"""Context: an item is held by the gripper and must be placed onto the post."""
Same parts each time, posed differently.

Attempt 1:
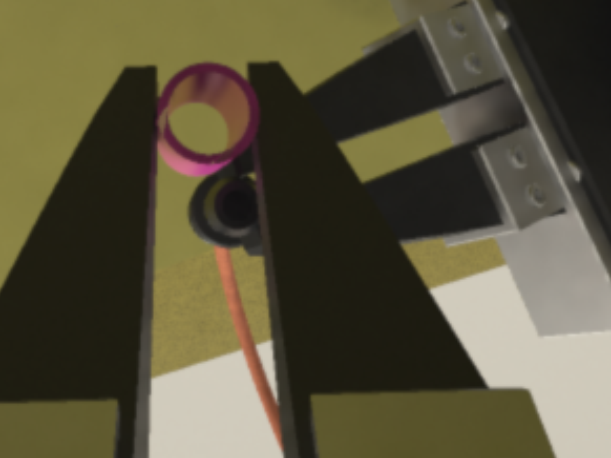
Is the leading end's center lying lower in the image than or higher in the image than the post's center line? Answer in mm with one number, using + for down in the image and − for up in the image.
-10

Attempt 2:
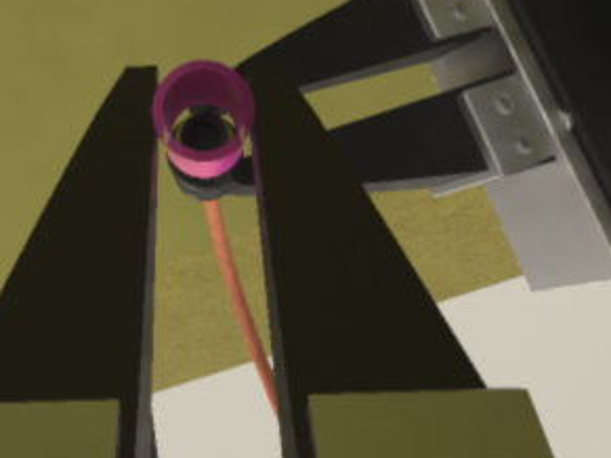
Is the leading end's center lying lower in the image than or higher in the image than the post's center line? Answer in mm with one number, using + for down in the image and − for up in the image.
0

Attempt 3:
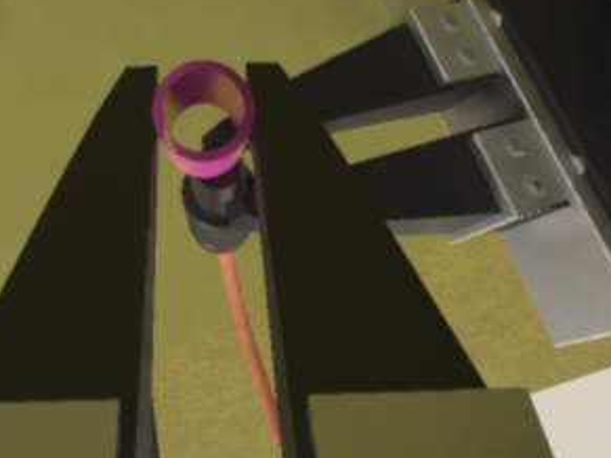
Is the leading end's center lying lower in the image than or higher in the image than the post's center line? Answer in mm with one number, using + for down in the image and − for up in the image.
-3

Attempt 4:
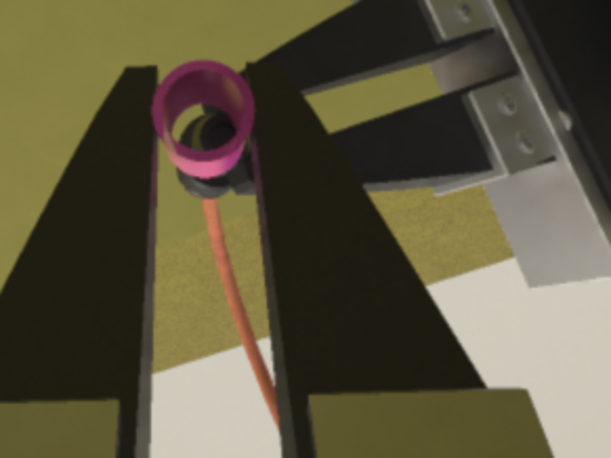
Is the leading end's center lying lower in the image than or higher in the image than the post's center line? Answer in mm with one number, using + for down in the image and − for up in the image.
0

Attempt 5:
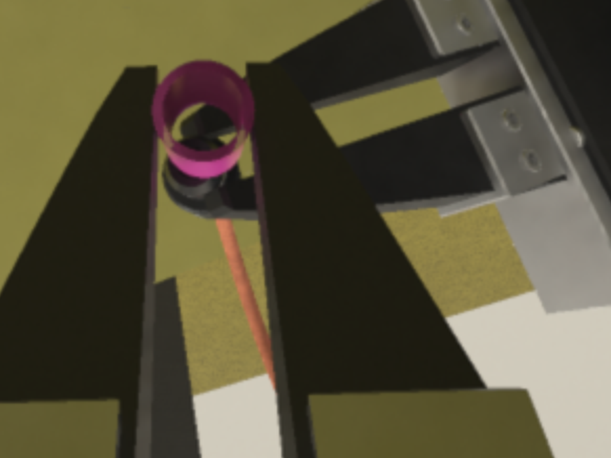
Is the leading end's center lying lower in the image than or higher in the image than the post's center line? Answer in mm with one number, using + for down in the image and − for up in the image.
-4

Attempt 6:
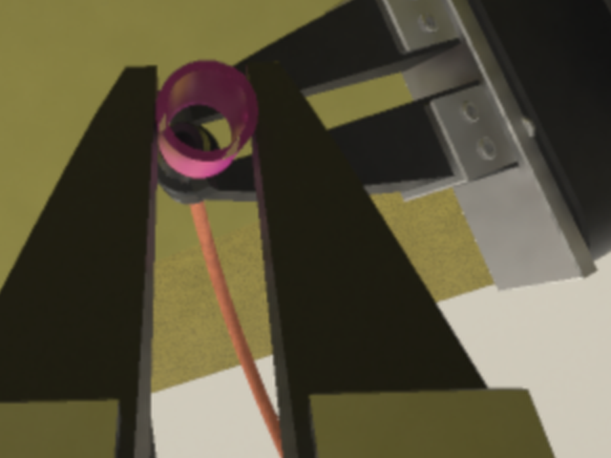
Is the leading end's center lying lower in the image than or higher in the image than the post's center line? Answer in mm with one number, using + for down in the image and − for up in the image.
0

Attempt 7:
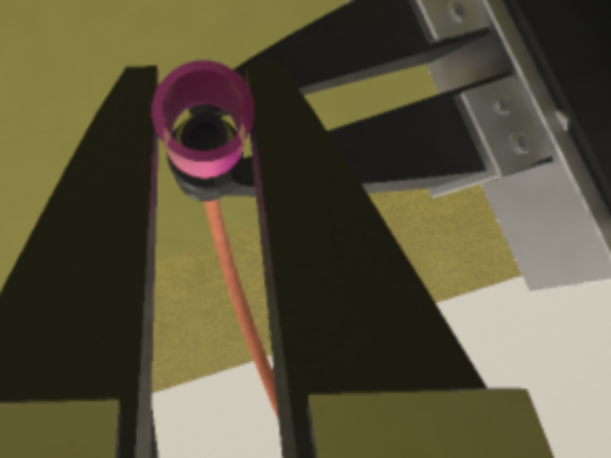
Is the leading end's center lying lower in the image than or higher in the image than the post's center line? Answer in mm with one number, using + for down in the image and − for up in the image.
0

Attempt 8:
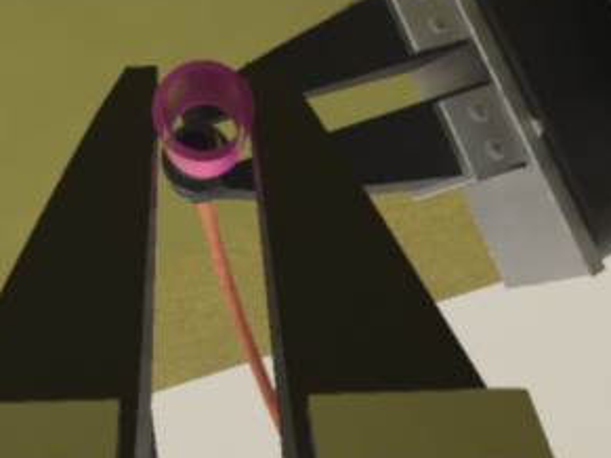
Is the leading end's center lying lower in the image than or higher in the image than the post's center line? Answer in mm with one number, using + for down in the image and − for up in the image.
0
